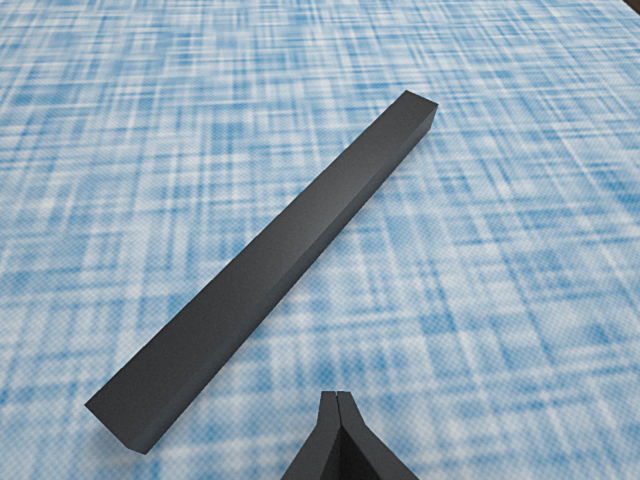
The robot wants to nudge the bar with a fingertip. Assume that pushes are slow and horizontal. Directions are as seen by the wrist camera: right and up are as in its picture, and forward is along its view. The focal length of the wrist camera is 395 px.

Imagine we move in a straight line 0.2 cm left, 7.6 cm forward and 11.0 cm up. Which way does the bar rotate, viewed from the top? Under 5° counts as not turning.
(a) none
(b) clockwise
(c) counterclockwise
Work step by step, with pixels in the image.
The push goes from [335, 422] to [324, 133].
In the image, it goes mostly up.
The center of mass is at [309, 225].
The push's line passes right of the center of mass.
Pushing up, right of the center of mass, turns it counterclockwise.
Answer: c
